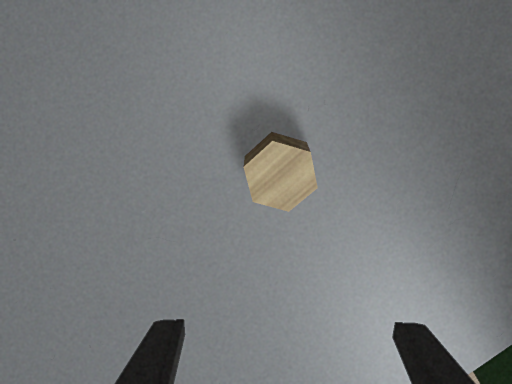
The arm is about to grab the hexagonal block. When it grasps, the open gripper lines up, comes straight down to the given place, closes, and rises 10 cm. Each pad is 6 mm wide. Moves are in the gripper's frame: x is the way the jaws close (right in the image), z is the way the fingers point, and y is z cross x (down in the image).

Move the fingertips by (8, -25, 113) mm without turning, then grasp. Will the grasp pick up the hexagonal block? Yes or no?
No
